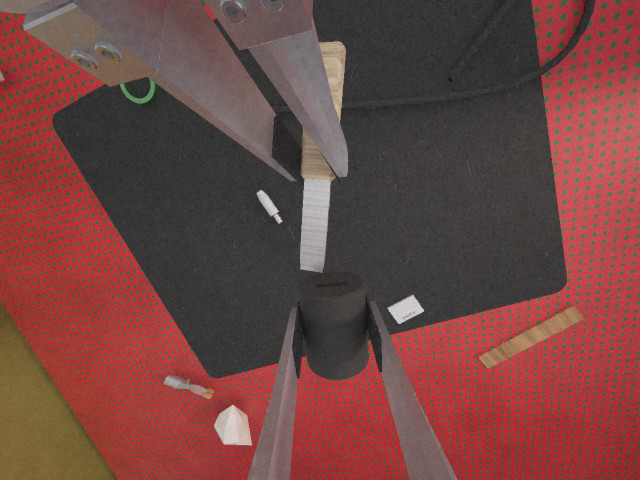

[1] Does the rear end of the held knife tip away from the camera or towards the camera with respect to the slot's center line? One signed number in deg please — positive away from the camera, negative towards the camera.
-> 0
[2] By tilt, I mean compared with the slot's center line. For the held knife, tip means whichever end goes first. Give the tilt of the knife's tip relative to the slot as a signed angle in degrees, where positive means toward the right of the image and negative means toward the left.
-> -10°
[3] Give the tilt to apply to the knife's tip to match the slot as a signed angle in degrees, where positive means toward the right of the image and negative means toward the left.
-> +10°
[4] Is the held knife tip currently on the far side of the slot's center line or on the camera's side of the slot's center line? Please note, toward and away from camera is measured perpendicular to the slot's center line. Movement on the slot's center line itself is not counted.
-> Far side
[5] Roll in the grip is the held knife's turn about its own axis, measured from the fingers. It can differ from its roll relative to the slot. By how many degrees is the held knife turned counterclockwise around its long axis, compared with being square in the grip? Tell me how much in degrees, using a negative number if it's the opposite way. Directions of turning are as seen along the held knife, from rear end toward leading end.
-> +3
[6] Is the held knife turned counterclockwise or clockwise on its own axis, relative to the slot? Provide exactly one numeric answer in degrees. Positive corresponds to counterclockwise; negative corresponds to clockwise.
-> -14
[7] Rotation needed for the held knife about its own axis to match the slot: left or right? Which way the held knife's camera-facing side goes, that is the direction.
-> Right
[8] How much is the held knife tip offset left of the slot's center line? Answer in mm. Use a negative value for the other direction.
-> +12
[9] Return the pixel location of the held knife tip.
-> (311, 270)
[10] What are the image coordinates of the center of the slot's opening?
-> (332, 284)
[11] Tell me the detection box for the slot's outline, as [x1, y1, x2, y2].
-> [316, 281, 348, 287]
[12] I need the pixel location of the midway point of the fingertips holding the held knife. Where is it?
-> (321, 167)
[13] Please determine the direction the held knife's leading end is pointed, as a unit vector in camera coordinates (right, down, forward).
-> [-0.07, 0.97, 0.22]
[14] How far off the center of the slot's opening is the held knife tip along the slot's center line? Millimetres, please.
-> 5 mm
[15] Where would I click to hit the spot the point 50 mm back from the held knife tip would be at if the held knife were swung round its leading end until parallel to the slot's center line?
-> (303, 196)
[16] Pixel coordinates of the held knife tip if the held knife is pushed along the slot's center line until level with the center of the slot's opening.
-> (312, 278)
